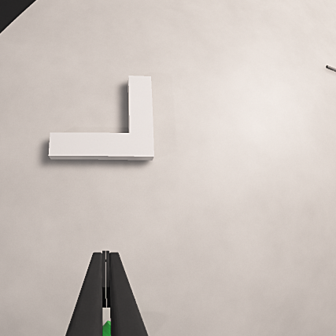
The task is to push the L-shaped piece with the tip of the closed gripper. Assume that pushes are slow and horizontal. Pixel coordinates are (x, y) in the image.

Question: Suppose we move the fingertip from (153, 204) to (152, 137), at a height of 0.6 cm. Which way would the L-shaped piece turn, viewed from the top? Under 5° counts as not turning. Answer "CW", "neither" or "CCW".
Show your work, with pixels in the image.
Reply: In the image, it goes mostly up.
The center of mass is at (117, 129).
The push's line passes right of the center of mass.
Pushing up, right of the center of mass, turns it counterclockwise.
Answer: CCW
